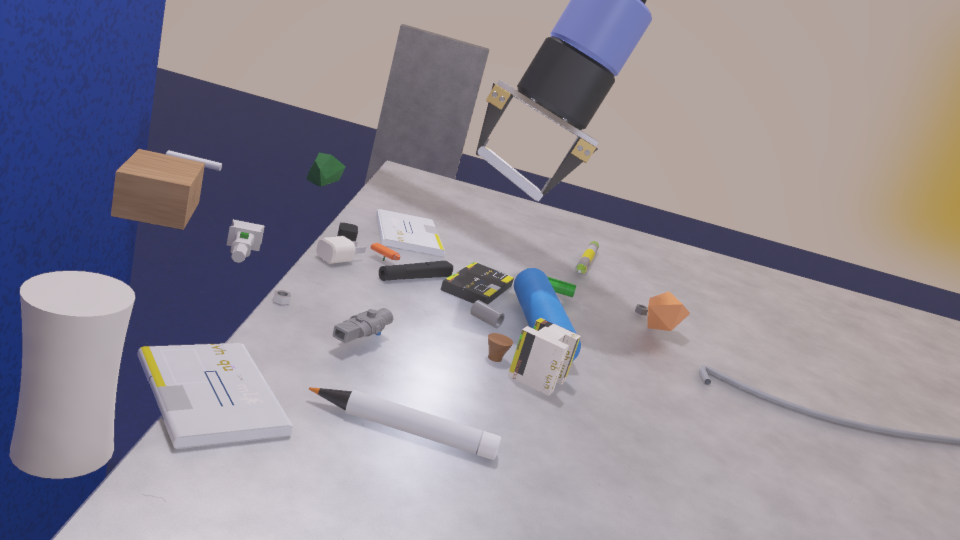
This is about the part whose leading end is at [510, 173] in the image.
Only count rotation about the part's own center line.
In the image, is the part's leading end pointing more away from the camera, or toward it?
toward

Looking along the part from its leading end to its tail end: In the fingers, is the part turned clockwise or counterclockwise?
clockwise

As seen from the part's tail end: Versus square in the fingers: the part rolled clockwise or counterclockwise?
counterclockwise

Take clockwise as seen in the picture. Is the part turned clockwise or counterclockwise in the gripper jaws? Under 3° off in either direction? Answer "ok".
clockwise
